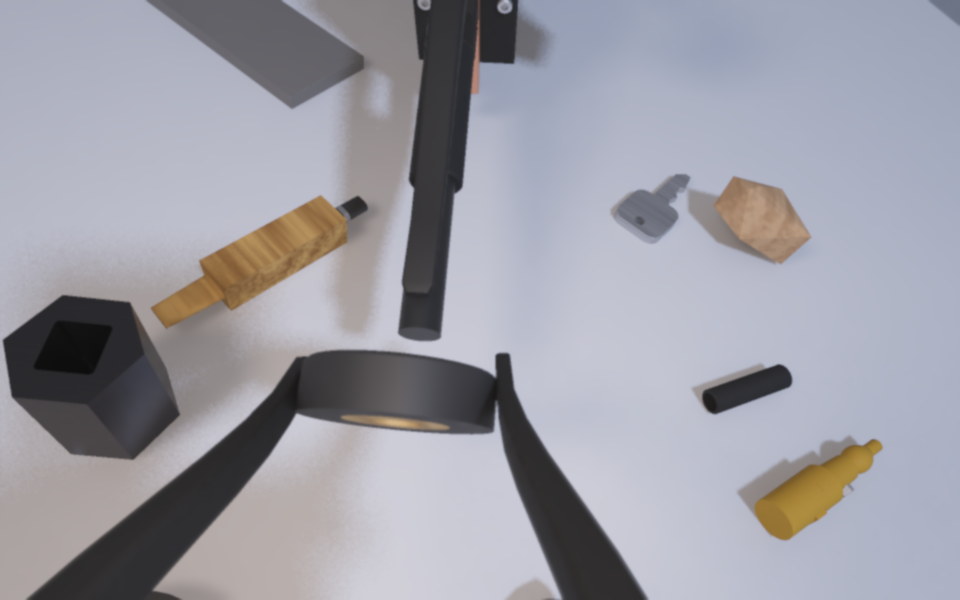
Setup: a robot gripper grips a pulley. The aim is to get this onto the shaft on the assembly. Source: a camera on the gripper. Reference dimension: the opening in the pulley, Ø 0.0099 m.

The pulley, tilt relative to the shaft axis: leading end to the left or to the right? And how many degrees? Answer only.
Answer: 0°
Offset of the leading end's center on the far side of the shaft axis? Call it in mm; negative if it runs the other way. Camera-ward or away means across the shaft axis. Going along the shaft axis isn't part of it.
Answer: -12
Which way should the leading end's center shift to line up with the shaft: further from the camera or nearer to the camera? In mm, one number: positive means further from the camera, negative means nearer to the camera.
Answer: 12
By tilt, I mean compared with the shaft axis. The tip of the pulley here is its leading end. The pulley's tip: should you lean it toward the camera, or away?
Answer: away
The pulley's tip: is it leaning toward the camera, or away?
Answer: toward
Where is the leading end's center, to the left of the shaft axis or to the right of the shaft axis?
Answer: left
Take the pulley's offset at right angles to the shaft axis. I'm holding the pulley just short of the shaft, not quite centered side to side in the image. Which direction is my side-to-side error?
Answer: Leftward.
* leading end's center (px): (402, 369)
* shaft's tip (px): (419, 334)
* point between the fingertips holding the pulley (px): (404, 366)
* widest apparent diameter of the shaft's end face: 44 px
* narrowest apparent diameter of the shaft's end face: 14 px
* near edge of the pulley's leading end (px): (402, 351)
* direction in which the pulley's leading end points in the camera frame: [0.09, -0.96, 0.27]
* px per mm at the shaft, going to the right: 4.6
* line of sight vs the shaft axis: 72°
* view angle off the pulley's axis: 81°
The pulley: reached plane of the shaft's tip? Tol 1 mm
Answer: no
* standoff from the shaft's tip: 11 mm
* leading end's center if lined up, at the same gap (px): (413, 386)
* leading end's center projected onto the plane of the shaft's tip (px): (408, 314)
